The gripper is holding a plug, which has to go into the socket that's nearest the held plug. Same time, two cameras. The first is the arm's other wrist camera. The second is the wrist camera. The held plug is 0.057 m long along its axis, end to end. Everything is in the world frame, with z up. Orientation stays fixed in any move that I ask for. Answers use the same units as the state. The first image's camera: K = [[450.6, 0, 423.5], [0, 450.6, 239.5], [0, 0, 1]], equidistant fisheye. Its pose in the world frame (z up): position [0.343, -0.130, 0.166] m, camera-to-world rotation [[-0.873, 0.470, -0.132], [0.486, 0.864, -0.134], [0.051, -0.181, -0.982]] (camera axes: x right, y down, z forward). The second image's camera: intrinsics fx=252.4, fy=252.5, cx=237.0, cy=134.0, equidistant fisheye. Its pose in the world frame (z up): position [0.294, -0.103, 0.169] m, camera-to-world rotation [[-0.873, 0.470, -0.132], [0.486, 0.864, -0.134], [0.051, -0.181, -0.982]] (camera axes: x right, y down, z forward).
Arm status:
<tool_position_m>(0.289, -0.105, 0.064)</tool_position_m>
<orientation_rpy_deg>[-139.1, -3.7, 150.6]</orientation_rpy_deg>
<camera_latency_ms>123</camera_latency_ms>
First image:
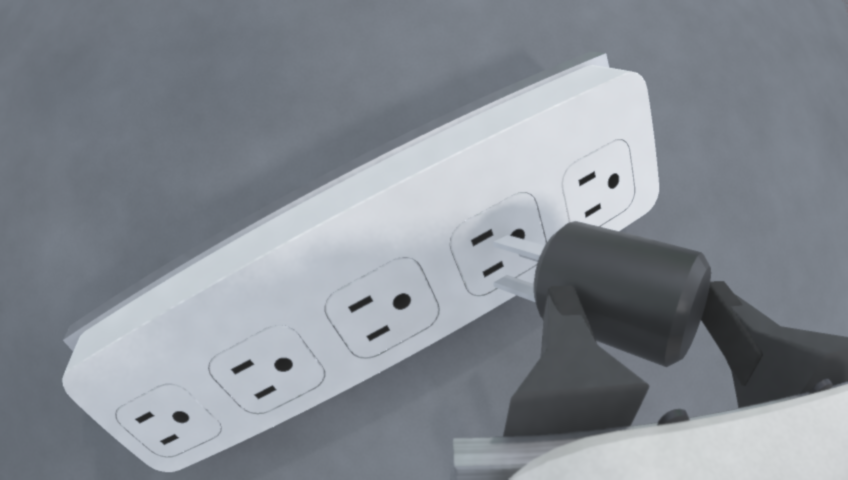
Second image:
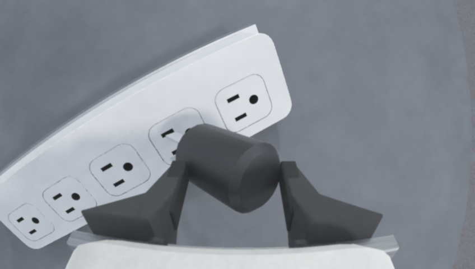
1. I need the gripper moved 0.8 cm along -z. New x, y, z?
(0.289, -0.105, 0.056)

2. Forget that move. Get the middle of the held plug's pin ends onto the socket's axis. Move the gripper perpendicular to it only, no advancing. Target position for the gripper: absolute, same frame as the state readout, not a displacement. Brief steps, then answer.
Now at (0.289, -0.105, 0.064)
Move by (-0.001, 0.001, 0.000)
x: 0.289 - 0.001 = 0.288
y: -0.105 + 0.001 = -0.104
z: 0.064 + 0.000 = 0.064
=> (0.288, -0.104, 0.064)

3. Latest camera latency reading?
123 ms
